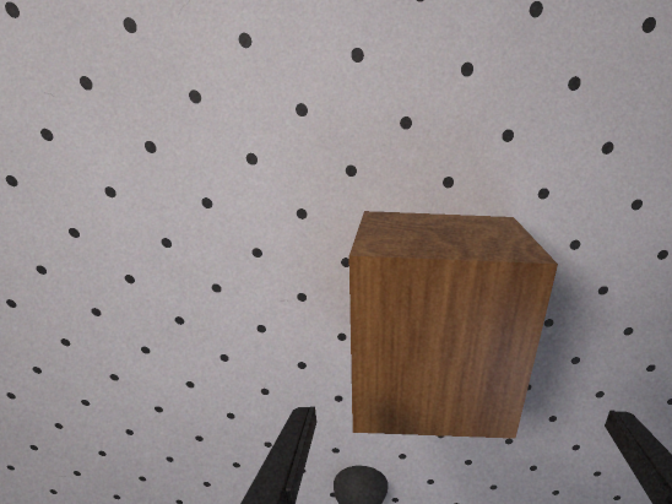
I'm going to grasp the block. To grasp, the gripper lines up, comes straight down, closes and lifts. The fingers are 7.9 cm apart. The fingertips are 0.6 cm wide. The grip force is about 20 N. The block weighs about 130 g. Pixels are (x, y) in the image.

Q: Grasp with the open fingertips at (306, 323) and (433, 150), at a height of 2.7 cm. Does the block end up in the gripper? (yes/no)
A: no
